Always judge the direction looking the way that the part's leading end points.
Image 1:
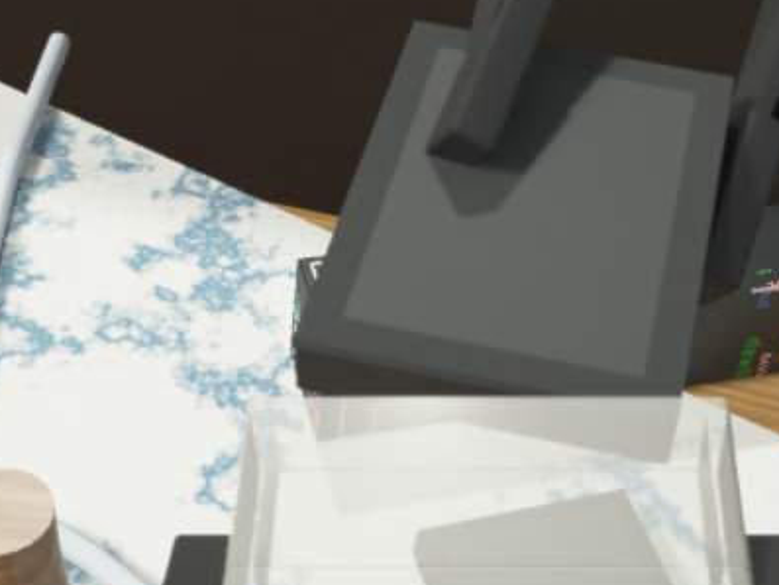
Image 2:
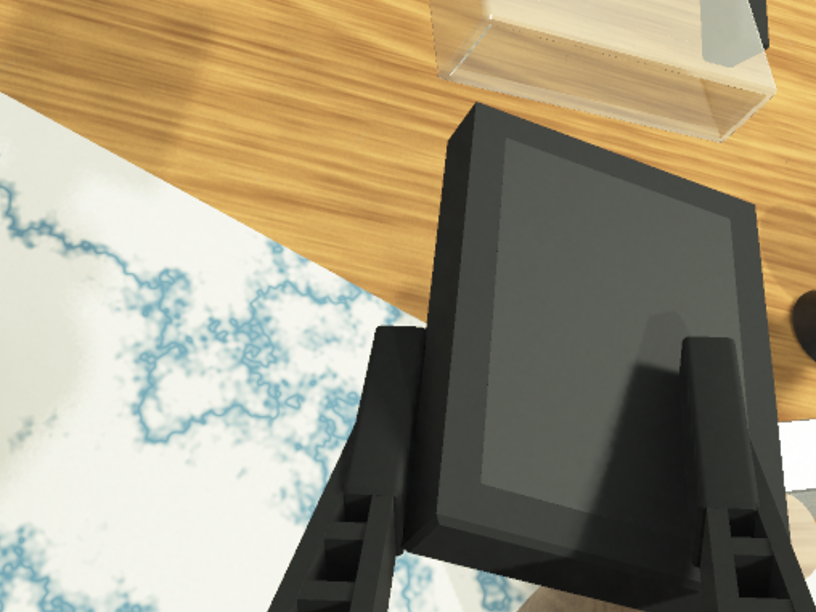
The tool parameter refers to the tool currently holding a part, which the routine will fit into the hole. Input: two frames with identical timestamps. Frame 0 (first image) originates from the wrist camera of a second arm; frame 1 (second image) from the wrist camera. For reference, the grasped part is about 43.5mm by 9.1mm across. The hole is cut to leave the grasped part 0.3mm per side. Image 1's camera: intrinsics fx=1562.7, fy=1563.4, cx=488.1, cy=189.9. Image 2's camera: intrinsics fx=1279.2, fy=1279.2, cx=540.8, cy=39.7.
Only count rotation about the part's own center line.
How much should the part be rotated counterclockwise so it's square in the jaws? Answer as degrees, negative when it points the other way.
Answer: 27

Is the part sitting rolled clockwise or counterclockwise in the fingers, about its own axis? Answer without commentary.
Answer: clockwise
